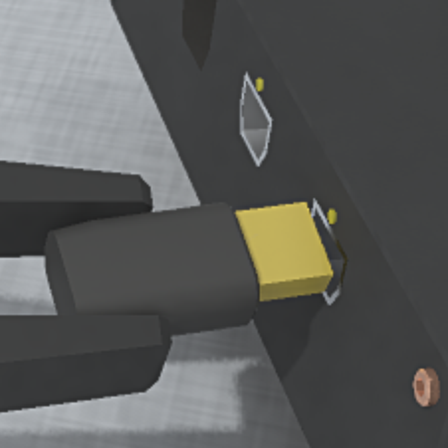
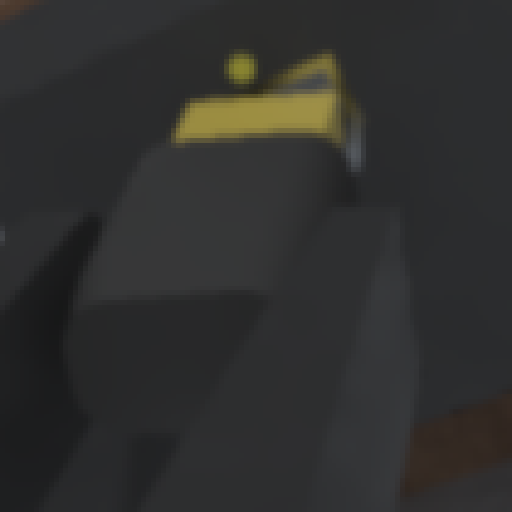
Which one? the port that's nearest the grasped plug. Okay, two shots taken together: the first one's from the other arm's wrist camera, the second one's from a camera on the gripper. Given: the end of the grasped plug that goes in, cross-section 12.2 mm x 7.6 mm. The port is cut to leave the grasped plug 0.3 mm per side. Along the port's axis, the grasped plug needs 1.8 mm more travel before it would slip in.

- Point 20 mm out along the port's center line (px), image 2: (216, 252)
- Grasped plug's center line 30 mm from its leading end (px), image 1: (106, 282)
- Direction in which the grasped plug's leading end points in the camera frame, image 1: [0.98, -0.14, 0.10]
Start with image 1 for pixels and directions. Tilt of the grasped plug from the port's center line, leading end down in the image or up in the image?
Up
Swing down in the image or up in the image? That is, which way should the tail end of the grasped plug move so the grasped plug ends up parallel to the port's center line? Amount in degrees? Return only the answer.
Up, 4°
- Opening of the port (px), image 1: (324, 256)
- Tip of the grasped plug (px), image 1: (313, 252)
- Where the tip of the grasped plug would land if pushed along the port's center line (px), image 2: (276, 130)
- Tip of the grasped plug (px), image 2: (270, 139)
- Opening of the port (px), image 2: (280, 139)
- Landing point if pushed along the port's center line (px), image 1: (325, 251)
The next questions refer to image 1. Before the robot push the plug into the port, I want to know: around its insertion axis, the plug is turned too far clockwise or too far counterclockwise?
Too far clockwise
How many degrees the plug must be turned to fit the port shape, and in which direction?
20° counterclockwise
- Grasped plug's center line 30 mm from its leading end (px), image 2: (202, 316)
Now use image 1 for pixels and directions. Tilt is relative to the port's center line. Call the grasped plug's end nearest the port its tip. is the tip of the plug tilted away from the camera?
yes
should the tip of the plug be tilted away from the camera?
no
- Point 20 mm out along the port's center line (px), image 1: (184, 266)
